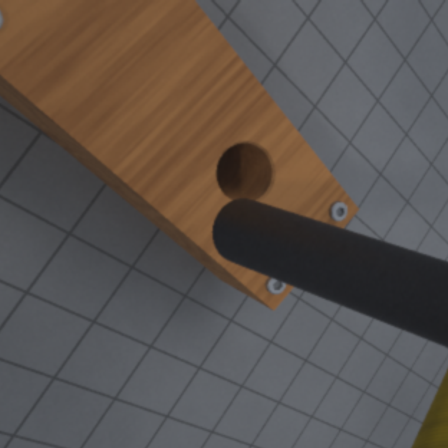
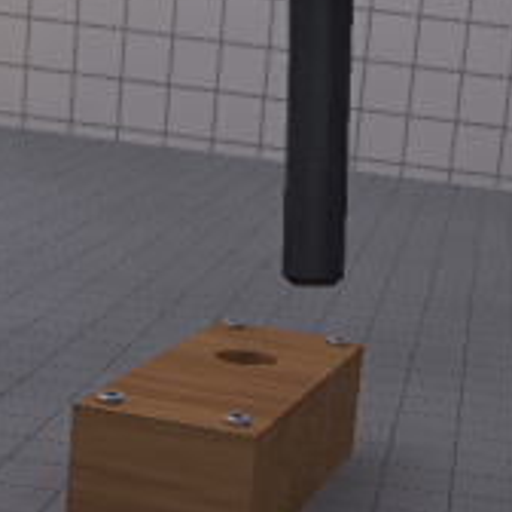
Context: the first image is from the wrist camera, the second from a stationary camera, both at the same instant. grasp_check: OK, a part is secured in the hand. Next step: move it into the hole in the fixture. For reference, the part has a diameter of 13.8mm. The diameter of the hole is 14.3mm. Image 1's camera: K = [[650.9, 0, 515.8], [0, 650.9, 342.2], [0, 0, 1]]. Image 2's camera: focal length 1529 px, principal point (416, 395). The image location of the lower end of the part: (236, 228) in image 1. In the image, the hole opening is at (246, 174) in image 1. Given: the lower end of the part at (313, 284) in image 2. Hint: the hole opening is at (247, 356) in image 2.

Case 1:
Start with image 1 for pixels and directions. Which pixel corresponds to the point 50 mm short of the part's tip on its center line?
(414, 292)

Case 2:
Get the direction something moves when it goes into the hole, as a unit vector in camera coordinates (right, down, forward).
[-0.76, -0.35, 0.54]

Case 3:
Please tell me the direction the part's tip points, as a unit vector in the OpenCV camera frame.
[-0.83, -0.30, 0.47]

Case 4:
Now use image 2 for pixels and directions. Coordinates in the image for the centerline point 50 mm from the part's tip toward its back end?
(319, 51)

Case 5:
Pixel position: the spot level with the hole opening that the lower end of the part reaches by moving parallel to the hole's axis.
(304, 371)

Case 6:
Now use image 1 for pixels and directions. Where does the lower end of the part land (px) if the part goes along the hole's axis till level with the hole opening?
(190, 206)

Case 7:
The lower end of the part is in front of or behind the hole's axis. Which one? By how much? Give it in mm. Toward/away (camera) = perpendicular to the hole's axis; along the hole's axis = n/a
in front, 9 mm

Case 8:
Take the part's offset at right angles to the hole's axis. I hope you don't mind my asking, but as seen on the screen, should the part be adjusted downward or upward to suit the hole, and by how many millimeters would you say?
Upward, 12 mm

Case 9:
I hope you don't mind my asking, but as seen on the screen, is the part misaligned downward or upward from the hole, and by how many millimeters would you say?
Downward, 12 mm

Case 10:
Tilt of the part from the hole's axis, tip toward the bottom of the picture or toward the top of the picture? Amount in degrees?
down, 4°

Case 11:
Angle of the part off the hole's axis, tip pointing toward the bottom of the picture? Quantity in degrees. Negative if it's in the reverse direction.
4

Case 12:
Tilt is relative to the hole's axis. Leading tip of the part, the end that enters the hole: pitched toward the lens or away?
Toward the lens

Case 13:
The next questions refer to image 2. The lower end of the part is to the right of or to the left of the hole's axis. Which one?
right

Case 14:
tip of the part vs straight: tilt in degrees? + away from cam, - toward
-4°

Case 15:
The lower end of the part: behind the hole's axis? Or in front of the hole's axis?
in front

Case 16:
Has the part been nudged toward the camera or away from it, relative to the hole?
Toward it
